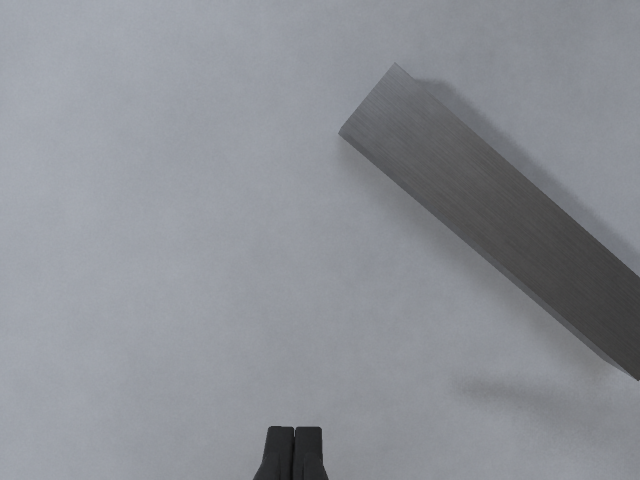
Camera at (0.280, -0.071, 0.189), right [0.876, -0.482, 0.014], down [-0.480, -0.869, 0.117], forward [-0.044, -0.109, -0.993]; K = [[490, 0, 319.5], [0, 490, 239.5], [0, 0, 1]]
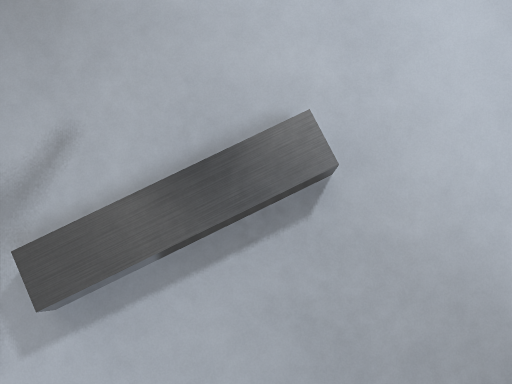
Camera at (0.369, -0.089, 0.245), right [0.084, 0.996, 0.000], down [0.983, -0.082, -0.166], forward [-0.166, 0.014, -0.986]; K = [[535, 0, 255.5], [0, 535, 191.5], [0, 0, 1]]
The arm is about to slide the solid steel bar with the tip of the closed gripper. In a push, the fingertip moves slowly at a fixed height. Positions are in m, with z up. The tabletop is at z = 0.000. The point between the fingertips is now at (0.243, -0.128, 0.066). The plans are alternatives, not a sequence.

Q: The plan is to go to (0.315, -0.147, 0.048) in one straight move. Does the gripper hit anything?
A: No.

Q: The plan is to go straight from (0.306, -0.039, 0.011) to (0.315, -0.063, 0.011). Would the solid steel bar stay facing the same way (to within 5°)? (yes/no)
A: yes

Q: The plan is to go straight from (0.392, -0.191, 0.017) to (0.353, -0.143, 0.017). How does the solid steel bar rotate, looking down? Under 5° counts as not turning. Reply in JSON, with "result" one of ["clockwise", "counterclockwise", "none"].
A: {"result": "clockwise"}

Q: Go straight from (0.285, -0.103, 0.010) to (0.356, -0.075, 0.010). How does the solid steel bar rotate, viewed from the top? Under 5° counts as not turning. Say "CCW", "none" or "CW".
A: CW

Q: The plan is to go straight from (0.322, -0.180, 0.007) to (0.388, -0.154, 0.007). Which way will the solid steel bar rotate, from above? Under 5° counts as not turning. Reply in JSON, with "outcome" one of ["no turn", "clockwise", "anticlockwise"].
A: {"outcome": "anticlockwise"}

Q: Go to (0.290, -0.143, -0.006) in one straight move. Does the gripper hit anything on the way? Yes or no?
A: Yes

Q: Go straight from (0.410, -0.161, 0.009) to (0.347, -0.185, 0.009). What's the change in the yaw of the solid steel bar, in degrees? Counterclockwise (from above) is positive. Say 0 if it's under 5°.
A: -21

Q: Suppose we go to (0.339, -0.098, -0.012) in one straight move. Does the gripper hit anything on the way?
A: Yes

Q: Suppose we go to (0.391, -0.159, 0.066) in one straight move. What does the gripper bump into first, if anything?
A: Nothing
